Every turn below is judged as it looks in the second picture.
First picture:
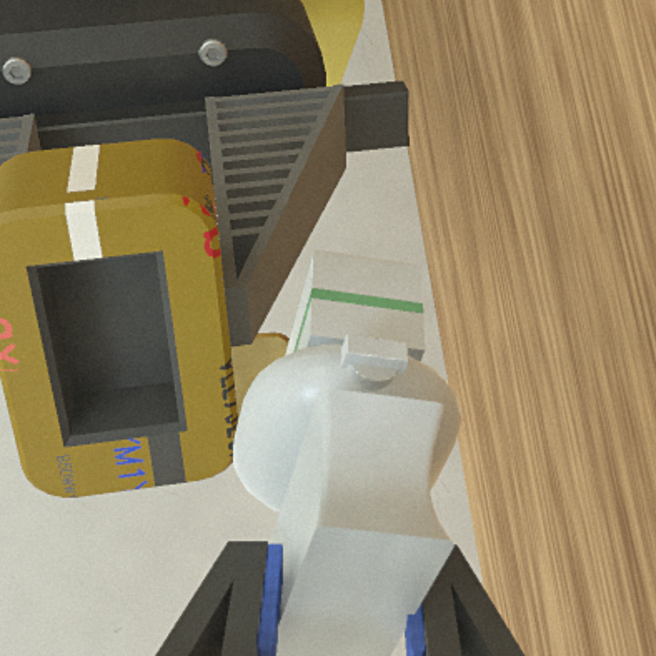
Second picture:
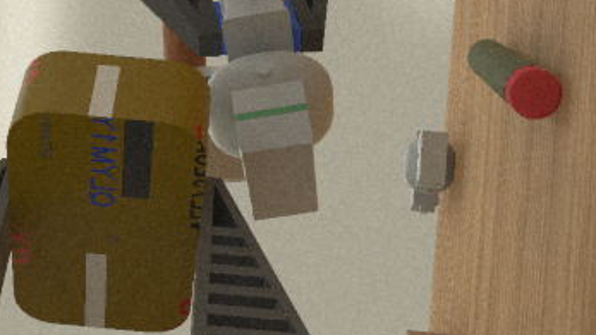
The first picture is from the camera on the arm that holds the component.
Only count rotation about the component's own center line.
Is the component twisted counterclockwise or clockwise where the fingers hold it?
counterclockwise
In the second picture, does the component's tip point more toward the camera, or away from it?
toward
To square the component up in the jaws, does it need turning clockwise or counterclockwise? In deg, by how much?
11 degrees clockwise
